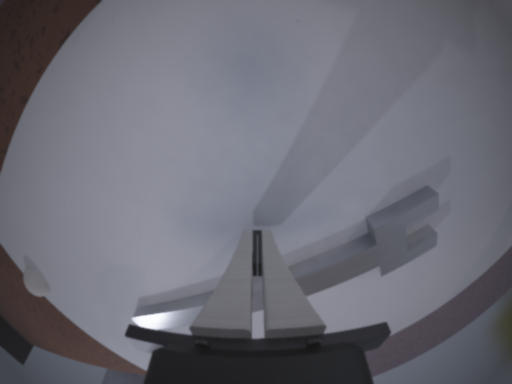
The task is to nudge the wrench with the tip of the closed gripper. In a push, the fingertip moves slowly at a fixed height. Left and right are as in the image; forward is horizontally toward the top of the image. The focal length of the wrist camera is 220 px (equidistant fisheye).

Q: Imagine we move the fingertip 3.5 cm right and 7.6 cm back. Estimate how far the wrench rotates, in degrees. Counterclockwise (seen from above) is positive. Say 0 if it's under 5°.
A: -22

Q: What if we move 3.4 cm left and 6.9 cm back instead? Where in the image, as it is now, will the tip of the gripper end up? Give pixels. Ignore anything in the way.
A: (212, 305)

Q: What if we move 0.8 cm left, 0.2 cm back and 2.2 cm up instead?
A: (240, 266)

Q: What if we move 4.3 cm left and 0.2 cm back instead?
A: (184, 238)

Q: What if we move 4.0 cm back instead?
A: (257, 283)
